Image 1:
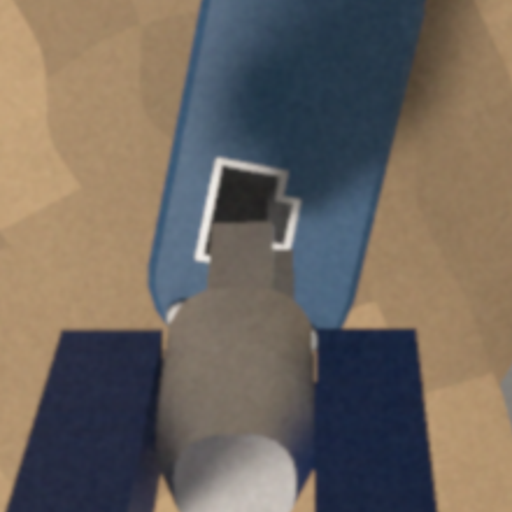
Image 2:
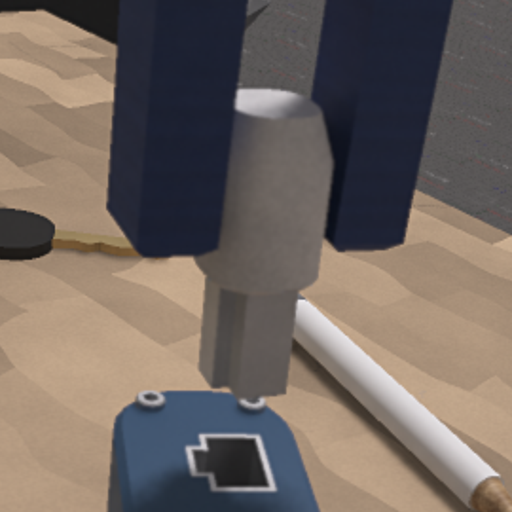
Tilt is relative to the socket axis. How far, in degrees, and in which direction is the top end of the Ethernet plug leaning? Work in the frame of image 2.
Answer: 2° to the left

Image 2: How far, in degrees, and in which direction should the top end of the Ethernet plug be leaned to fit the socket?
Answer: 2° to the right

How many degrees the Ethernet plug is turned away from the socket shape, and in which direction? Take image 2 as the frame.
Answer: 12° counterclockwise

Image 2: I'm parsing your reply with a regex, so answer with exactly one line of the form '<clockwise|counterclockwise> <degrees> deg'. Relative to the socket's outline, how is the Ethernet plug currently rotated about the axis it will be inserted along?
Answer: counterclockwise 12 deg

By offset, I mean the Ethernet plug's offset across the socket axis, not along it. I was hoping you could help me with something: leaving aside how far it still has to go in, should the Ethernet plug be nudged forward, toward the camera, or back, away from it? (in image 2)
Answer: back

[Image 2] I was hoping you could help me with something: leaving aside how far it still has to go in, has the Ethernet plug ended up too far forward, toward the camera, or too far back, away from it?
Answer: forward
